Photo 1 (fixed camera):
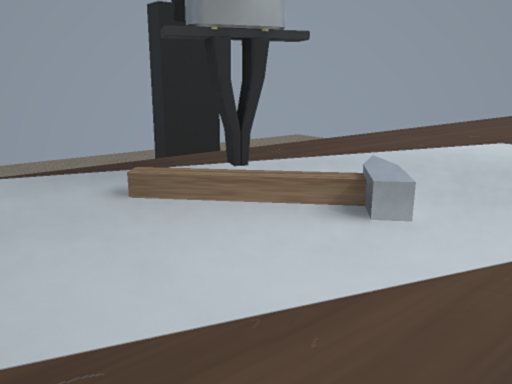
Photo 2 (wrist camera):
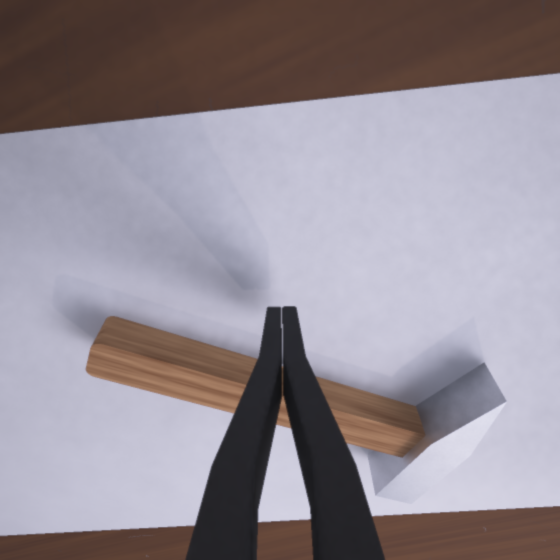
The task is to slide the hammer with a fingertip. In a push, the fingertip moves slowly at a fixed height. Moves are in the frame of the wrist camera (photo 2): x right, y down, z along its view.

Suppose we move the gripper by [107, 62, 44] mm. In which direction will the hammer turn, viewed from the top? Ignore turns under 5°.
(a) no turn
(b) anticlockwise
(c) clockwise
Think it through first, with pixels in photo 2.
The push goes from [282, 328] to [506, 447].
In photo 2, it goes mostly right.
The center of mass is at [410, 440]. Projected to the push's height, it's at [412, 446].
The push's line passes above the center of mass.
Pushing right, above the center of mass, turns it clockwise.
Answer: c
